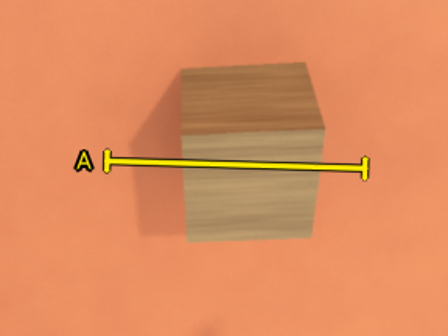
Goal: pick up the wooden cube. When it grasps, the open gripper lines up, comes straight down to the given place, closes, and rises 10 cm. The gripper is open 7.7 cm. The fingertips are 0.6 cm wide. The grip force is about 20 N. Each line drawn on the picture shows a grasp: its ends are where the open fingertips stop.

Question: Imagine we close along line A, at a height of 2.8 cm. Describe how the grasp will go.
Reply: It's held firmly, and lifts cleanly.
